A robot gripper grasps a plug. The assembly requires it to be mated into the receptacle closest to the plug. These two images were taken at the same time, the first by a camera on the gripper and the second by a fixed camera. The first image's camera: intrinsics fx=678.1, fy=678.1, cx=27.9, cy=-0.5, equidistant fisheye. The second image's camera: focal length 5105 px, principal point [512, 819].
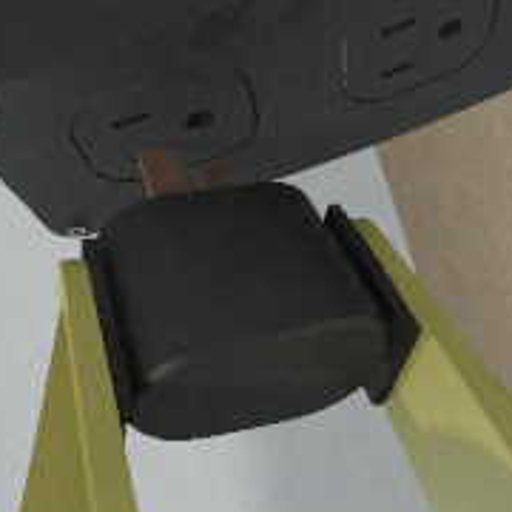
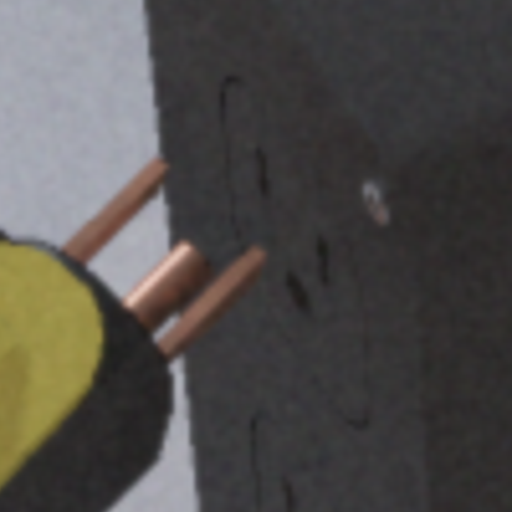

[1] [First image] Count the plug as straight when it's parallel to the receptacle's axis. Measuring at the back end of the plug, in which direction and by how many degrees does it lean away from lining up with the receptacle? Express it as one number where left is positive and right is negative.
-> -6°

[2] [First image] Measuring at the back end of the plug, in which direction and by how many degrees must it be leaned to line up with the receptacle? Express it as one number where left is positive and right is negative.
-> +6°

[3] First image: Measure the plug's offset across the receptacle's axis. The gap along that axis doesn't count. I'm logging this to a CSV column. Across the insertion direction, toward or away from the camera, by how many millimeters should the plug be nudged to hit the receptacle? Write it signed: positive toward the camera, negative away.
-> 6

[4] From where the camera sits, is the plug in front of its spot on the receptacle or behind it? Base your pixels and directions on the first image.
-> behind

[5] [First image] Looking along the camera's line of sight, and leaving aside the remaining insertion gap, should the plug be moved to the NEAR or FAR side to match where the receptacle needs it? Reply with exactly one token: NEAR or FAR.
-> NEAR

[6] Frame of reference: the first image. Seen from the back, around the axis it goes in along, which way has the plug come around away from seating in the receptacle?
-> Clockwise

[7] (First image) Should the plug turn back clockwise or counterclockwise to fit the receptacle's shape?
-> counterclockwise

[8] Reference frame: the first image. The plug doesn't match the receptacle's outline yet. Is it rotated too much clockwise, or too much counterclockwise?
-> It's rotated too much clockwise.

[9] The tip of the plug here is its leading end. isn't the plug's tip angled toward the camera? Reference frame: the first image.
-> no

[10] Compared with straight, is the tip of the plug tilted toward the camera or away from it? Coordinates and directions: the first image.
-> The tip is tilted 21° away from the camera.
